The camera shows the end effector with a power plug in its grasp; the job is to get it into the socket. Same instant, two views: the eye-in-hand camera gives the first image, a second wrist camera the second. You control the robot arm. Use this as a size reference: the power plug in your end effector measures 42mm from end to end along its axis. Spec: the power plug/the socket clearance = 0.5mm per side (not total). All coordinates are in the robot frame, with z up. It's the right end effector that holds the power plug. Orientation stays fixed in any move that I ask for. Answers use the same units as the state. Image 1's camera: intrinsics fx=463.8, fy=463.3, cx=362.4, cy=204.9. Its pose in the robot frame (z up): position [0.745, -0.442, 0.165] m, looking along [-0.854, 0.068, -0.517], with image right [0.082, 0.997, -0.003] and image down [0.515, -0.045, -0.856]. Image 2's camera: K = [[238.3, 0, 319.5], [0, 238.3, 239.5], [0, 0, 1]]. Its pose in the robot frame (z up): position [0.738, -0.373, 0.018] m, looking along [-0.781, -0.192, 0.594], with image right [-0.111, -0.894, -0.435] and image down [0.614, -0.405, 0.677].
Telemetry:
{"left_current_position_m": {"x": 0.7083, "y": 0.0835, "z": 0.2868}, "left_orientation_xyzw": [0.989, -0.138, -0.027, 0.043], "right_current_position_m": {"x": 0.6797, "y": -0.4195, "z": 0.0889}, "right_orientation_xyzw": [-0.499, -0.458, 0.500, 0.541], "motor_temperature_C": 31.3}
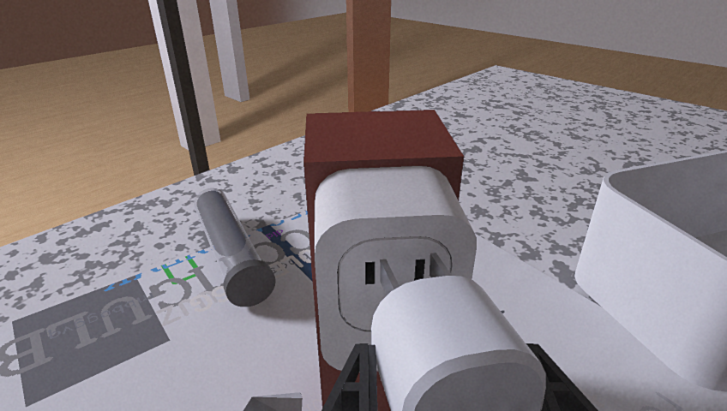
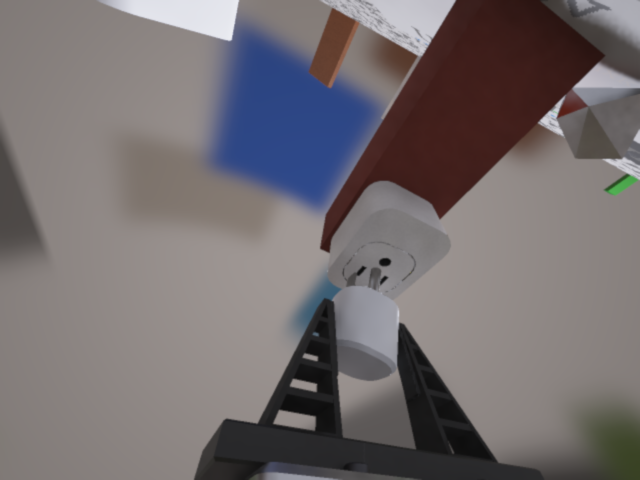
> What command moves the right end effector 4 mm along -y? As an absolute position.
{"x": 0.6797, "y": -0.4235, "z": 0.0889}
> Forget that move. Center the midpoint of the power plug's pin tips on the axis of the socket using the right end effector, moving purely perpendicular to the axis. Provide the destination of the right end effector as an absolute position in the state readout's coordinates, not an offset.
{"x": 0.6797, "y": -0.4222, "z": 0.0854}
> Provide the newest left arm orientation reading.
[0.989, -0.138, -0.027, 0.043]
